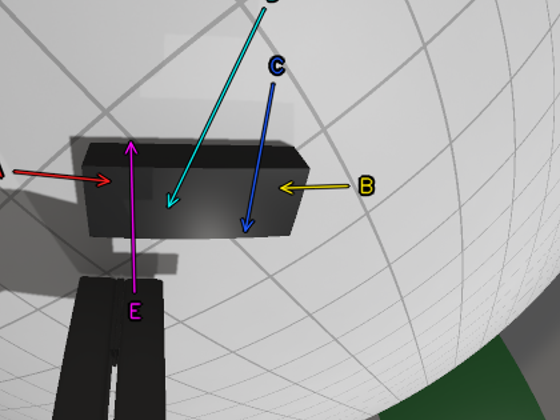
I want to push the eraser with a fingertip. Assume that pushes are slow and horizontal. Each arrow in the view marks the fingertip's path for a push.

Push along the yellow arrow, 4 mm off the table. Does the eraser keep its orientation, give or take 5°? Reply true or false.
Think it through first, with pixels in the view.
The push goes from (347, 186) to (281, 188).
In the view, it goes mostly left.
The center of mass is at (194, 192).
The push's line passes through the center of mass.
Pushing left, through the center of mass, slides it with almost no turn.
Answer: true
